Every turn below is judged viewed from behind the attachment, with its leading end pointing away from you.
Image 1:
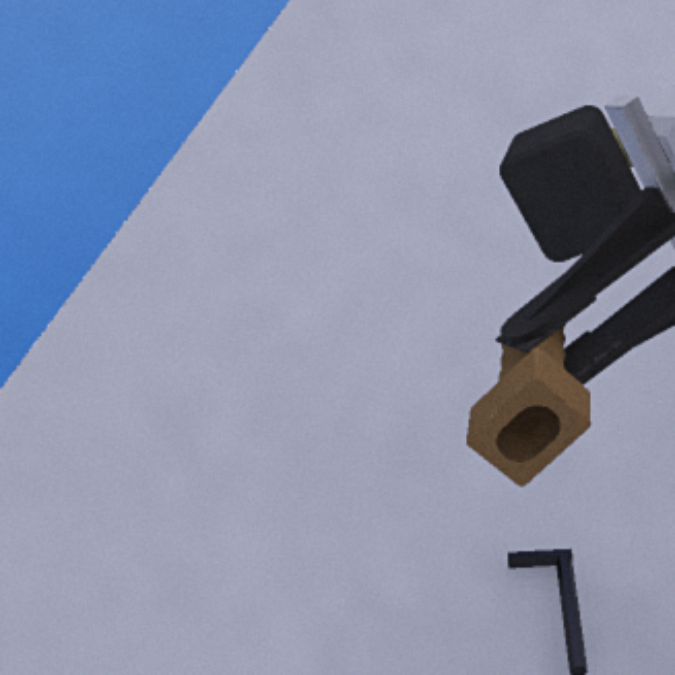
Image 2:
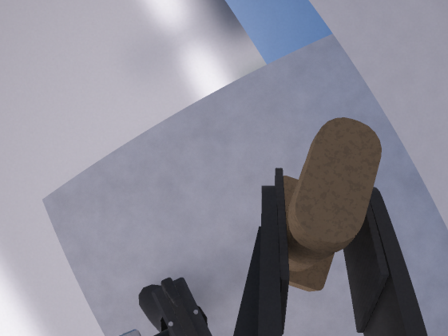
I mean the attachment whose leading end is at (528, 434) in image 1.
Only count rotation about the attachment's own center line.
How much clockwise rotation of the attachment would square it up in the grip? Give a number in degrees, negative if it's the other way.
-19

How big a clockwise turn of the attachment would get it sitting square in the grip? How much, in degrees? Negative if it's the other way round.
-19
